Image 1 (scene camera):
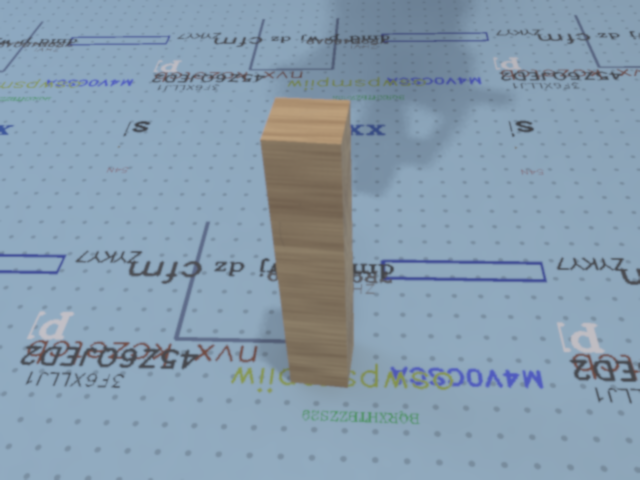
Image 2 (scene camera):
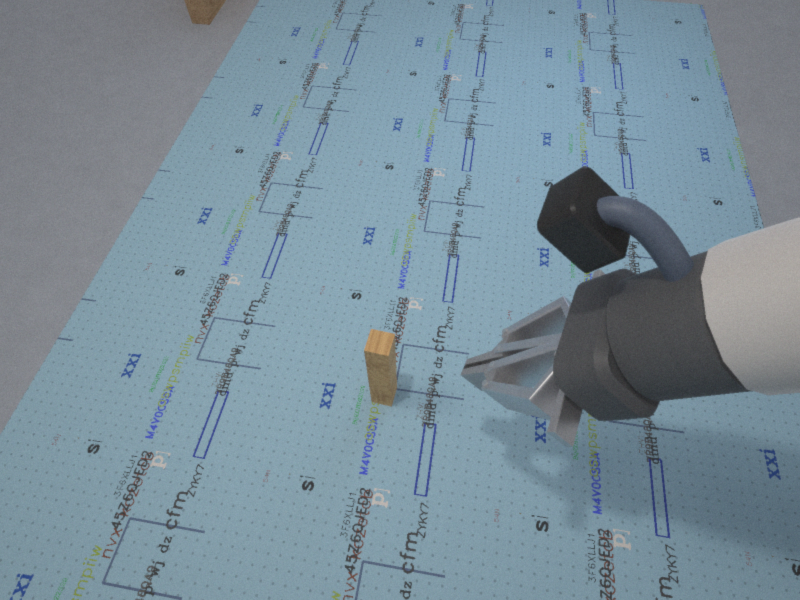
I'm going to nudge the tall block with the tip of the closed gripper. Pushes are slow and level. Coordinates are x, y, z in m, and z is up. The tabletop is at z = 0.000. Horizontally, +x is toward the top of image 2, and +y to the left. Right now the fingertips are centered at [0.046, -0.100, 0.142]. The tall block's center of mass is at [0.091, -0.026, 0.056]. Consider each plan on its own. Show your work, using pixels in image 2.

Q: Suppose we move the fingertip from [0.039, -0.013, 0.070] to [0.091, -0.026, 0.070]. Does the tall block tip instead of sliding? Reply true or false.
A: Center of mass: [382, 370]
Path: [365, 418] to [381, 365]
The push is 0.070 m up, and the edge of the base is 0.011 m past the center of mass.
Tipping takes table friction over about 0.2, and most tables have more.
Answer: true

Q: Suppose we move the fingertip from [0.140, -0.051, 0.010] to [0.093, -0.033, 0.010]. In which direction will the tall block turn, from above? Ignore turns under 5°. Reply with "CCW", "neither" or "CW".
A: Center of mass: [382, 370]
Path: [408, 347] to [390, 389]
Looking along the push, its line passes 0.006 m left of the center of mass.
Pushing on the left turns it clockwise.
Answer: CW

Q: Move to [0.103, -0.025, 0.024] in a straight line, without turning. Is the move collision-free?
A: Path of the gripper's tip: [474, 375] to [383, 374]
Height above the table: 0.142 m to 0.024 m
After 0.109 m, a finger hits the tall block at [391, 374].
Answer: No.
